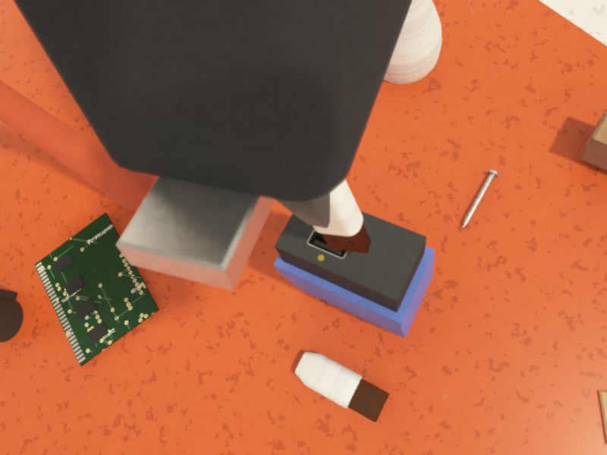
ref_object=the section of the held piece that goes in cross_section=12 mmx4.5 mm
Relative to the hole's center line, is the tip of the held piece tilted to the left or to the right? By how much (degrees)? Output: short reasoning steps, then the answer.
Tip at (350, 244)
10 mm back along its center line: (340, 227)
If it were straight, that would be at (347, 231)
The difference has a component of 5.3 px to the left
At about 3.6 px/mm, that's 5.3 / 3.6 = 1.5 mm
Its rear end leans asin(1.5 / 10) = 9° that way, so its tip points to the right
Answer: 9° right
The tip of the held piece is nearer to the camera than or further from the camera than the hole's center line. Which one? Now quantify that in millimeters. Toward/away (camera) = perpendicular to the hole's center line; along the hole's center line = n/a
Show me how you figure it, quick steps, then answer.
Tip at (350, 244), hole at (328, 243)
Gap along the axis ≈ 9.5 mm
Pushed straight in, it lands at (353, 255)
Its miss has a component of 18.1 px nearer to the camera
Scale that way ≈ 2.95 px/mm
Offset = 18.1 / 2.95 = 6.1 mm
Answer: 6.1 mm nearer
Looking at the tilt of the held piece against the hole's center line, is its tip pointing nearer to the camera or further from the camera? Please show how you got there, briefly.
Tip at (350, 244)
10 mm back along its center line: (340, 227)
If it were straight, that would be at (347, 231)
The difference has a component of 6.7 px further from the camera
At about 3.28 px/mm, that's 6.7 / 3.28 = 2.0 mm
Its rear end leans asin(2.0 / 10) = 12° that way, so its tip points nearer to the camera
Answer: Nearer
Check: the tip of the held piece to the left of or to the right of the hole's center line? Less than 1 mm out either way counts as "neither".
Right
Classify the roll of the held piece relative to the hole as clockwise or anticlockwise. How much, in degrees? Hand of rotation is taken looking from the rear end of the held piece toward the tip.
11° anticlockwise
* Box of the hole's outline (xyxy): [307, 229, 349, 258]
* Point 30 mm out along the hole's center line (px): (314, 202)
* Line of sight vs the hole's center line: 23°
